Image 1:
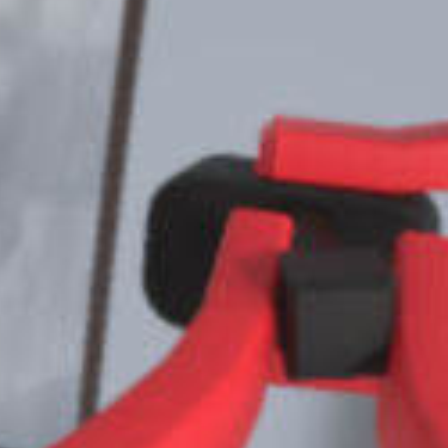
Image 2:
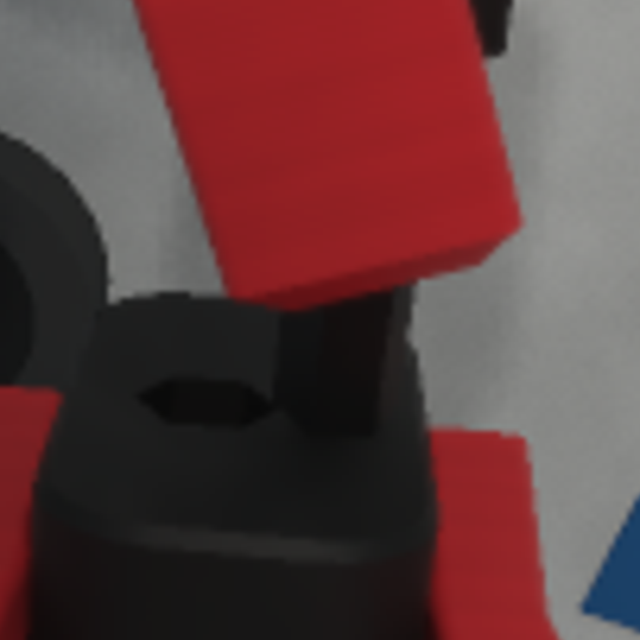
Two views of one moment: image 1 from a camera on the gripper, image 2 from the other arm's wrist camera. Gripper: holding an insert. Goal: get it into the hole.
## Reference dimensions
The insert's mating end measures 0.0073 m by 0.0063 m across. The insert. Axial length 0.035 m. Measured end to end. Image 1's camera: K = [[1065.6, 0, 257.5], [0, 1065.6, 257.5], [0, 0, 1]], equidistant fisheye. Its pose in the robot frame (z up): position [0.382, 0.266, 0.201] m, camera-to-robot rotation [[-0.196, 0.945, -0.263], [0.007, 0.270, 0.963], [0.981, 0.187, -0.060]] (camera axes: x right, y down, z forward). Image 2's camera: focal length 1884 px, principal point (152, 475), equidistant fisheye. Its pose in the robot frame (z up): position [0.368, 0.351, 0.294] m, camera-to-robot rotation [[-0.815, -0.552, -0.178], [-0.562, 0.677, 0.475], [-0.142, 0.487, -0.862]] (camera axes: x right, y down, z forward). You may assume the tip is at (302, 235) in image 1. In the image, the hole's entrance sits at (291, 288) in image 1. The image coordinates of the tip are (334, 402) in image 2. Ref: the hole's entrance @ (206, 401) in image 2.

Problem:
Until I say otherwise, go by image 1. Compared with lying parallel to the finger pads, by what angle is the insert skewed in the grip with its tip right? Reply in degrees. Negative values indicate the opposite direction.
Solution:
-10
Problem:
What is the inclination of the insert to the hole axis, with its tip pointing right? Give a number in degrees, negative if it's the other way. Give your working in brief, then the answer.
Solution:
Tip at (302, 235)
30 mm back along its center line: (334, 314)
If it were straight, that would be at (251, 305)
The difference has a component of 81.1 px right
At about 10.12 px/mm, that's 81.1 / 10.12 = 8.0 mm
Its rear end leans asin(8.0 / 30) = 15° that way, so its tip points left
Final answer: -15
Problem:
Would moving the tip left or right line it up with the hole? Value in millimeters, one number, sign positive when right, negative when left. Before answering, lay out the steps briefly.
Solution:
Tip at (302, 235), hole at (291, 288)
Gap along the axis ≈ 1.0 mm
Pushed straight in, it lands at (304, 233)
Its miss has a component of 12.6 px right
Scale that way ≈ 7.82 px/mm
Offset = 12.6 / 7.82 = 1.6 mm
Final answer: -1.6
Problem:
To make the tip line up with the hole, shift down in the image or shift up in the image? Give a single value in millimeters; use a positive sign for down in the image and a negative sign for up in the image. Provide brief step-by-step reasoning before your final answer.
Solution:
Tip at (302, 235), hole at (291, 288)
Gap along the axis ≈ 1.0 mm
Pushed straight in, it lands at (304, 233)
Its miss has a component of 54.8 px up in the image
Scale that way ≈ 7.67 px/mm
Offset = 54.8 / 7.67 = 7.1 mm
Final answer: 7.1
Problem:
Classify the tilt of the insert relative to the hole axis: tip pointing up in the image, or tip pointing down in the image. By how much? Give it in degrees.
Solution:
Up, 1°
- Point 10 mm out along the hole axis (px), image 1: (276, 311)
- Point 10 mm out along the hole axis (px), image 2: (220, 235)
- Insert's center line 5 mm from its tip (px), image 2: (344, 331)
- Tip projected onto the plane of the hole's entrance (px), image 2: (333, 418)
